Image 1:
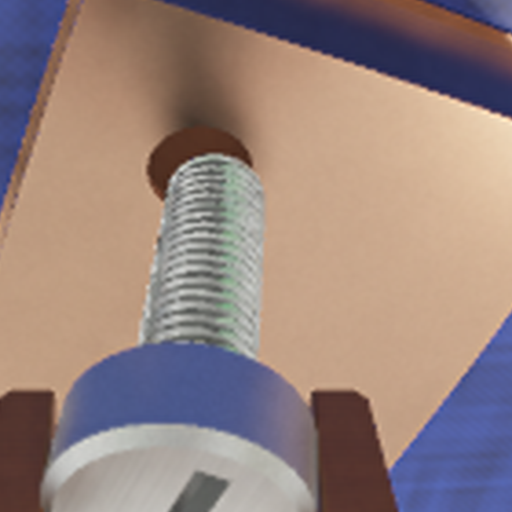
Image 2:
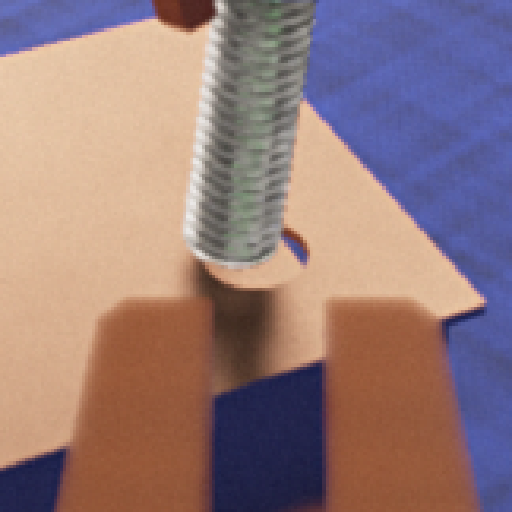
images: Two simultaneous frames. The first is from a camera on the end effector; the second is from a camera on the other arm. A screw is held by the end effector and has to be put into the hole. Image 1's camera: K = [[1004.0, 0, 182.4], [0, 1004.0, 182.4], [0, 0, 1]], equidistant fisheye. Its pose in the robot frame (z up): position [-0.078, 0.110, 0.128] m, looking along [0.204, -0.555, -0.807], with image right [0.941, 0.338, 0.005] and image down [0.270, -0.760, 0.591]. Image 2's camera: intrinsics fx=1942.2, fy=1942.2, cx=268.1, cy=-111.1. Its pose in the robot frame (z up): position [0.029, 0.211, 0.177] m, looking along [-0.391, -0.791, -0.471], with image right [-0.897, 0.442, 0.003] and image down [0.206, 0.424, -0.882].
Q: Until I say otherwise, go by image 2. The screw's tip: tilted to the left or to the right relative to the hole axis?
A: Left

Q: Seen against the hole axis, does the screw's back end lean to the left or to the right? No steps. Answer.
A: Right

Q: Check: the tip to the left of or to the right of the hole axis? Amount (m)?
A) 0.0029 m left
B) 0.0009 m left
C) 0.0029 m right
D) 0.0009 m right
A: A

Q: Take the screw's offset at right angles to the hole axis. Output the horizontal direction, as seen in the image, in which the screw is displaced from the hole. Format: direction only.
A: left

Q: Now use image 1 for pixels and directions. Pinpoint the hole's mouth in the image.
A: (200, 171)

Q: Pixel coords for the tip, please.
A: (216, 194)

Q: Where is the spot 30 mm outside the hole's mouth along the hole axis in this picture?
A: (205, 350)

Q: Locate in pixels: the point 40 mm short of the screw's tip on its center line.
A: (187, 437)

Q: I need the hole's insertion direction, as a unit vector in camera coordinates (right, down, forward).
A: [-0.01, -0.59, 0.81]

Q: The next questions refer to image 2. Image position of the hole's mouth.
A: (255, 253)

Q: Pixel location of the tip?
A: (231, 240)

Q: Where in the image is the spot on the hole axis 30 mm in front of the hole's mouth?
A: (255, 40)

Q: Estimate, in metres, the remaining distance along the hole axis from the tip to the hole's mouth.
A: 0.0018 m

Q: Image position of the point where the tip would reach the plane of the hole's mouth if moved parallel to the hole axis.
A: (231, 252)

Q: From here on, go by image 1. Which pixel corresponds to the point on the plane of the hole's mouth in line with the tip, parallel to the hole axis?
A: (216, 185)
